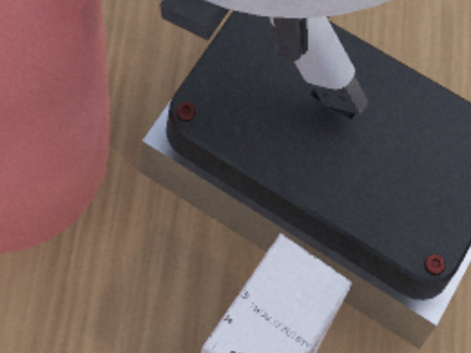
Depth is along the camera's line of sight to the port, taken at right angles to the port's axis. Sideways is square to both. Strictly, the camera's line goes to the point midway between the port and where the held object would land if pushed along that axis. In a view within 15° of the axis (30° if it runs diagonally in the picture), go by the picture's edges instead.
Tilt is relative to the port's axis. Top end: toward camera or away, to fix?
toward

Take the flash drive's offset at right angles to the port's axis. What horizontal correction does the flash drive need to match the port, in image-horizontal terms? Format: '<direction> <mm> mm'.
left 2.9 mm

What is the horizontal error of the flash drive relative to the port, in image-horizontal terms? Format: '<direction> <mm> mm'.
right 2.9 mm

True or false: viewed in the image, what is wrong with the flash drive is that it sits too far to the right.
True

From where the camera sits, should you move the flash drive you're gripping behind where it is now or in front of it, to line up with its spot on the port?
Behind

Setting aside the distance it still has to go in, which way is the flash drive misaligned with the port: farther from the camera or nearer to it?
Nearer

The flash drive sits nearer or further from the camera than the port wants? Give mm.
Nearer, 2.8 mm.

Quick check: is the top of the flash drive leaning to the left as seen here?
Yes.

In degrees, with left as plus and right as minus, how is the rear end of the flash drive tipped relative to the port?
+32.7°
